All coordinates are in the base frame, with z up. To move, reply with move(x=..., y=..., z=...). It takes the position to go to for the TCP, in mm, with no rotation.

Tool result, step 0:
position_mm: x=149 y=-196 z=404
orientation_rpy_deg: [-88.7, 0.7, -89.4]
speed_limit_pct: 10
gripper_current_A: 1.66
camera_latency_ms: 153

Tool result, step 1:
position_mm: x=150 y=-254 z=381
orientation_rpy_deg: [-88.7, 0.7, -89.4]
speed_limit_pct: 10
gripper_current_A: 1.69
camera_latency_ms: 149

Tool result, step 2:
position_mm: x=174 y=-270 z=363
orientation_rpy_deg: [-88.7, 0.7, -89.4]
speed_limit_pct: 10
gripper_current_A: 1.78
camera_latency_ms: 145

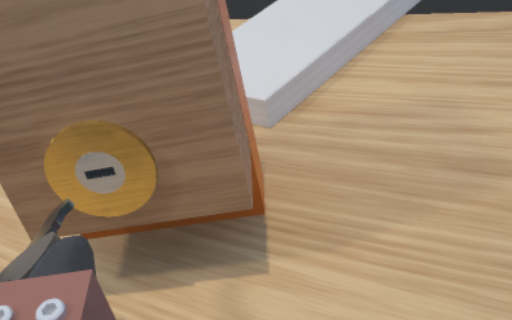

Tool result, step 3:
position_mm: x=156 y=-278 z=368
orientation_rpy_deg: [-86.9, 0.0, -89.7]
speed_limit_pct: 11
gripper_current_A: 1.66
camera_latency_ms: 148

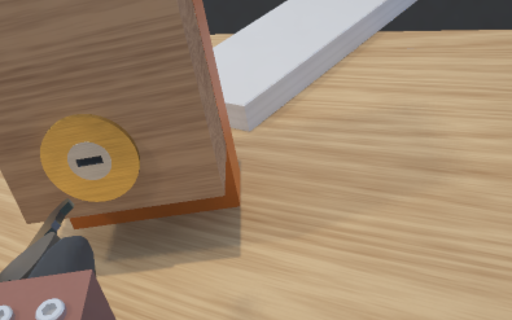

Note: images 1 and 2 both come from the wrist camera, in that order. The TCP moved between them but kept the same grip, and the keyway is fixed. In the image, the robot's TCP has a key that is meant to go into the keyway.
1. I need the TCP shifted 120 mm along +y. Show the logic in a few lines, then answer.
Now at x=156 y=-278 z=368
Move by x=0 y=120 z=0
x: 156 + 0 = 156
y: -278 + 120 = -158
z: 368 + 0 = 368
=> move(x=156, y=-158, z=368)

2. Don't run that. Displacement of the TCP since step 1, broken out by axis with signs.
x=6 y=-24 z=-13
